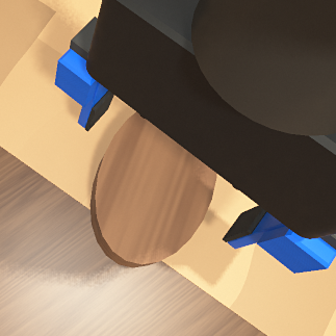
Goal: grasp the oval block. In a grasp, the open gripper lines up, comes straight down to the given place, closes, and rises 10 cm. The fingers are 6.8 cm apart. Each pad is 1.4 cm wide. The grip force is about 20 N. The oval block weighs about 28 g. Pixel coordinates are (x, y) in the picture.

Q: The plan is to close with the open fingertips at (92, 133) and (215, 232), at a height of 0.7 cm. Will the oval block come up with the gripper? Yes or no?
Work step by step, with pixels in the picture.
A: Way in: clear.
The fingers overlap it by 0.9 cm from their tips.
Width at the pads: 5.0 cm
Once gripped, the pads press on it head-on.
Weight: about 28 g
Center of mass: (152, 181), 0.1 cm horizontally from the middle of where it's gripped
The pads can hold that.
Answer: Yes
